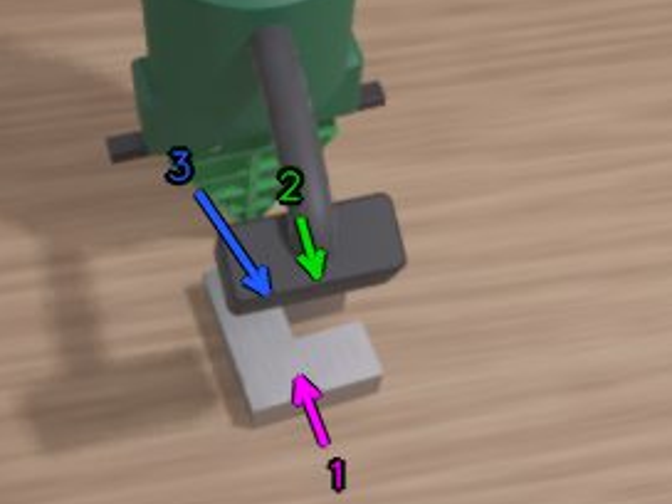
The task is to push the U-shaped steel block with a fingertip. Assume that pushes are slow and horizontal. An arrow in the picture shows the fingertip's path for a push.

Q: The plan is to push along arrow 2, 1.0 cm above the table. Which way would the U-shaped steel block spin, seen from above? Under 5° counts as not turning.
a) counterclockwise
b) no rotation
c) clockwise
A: c

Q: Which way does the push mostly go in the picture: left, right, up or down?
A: down
